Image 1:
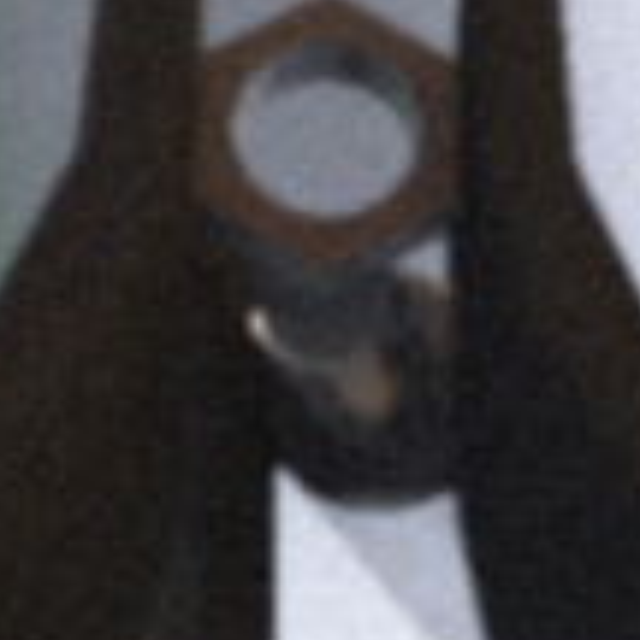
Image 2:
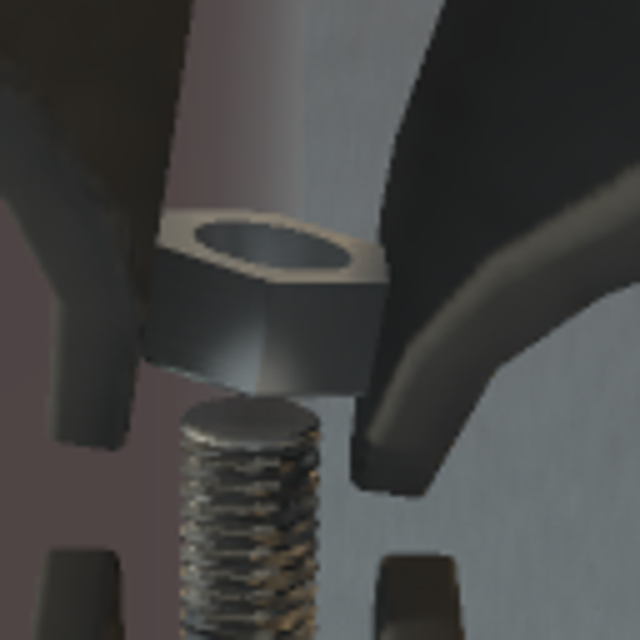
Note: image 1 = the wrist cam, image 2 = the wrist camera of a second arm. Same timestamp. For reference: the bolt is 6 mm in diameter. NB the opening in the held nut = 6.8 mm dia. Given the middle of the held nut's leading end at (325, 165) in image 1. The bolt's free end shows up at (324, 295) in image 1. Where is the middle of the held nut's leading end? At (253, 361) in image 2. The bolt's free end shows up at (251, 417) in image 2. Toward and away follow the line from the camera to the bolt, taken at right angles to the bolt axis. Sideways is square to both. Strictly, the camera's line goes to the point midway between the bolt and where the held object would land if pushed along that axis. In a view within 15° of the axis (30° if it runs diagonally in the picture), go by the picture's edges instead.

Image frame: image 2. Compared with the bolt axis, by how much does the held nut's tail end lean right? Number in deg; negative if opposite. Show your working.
Leading end at (253, 361)
10 mm back along its center line: (293, 130)
If it were straight, that would be at (256, 126)
The difference has a component of 36.5 px right
At about 24.45 px/mm, that's 36.5 / 24.45 = 1.5 mm
Its tail end leans asin(1.5 / 10) = 9° that way, so its leading end points left
So: 9
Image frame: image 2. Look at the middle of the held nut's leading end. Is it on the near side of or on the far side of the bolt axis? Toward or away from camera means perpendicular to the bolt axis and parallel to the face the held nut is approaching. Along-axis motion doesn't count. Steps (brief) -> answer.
Image 2: leading end at (253, 361), bolt at (251, 417)
Image 1: leading end at (325, 165), bolt at (324, 295)
Let g be the gap along the axis, d the offset away from image 2's camera, and s the offset to the right in image 2
s ≈ 0.1 mm
In image 2 it looks 2.4 mm out along the axis: 0.95 g + 0.32 d = 2.4
In image 1 it looks 4.3 mm out along the axis: 0.28 g + 0.82 d - 0.49 s = 4.3
Solving: g = 0.8 mm, d = 5.0 mm
So: Far side
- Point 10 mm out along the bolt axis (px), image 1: (284, 227)
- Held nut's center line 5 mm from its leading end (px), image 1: (326, 128)
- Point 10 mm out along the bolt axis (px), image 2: (254, 175)
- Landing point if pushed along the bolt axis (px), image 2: (253, 379)
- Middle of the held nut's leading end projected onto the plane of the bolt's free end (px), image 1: (328, 171)
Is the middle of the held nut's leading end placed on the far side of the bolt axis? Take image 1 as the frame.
Yes
